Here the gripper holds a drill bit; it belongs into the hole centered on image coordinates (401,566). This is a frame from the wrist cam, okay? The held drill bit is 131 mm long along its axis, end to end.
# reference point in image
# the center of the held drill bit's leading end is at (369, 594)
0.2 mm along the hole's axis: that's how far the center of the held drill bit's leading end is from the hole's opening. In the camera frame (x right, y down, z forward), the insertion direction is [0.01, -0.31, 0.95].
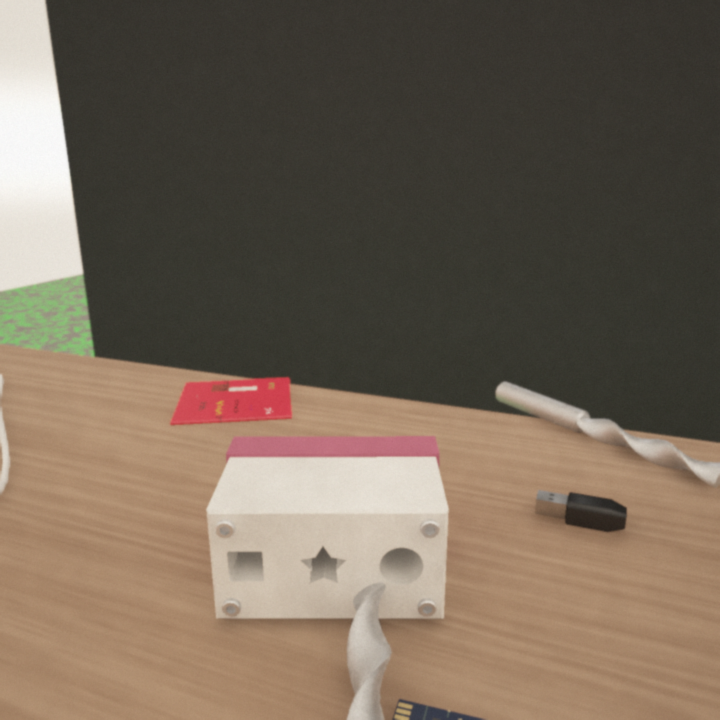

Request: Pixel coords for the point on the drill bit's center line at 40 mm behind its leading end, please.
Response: (369, 698)
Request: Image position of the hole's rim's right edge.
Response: (423, 565)
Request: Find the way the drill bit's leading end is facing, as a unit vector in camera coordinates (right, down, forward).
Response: [0.02, -0.31, 0.95]
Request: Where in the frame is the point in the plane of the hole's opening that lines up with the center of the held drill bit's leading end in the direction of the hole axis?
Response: (369, 593)
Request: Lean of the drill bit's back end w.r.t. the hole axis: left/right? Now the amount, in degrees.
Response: 0°
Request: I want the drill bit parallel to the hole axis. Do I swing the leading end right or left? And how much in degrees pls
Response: 0°
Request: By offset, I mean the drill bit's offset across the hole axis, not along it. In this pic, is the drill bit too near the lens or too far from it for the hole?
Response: Too far
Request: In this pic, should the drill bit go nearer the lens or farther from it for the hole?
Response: Nearer
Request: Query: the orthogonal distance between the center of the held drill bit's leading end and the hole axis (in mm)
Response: 13.8 mm
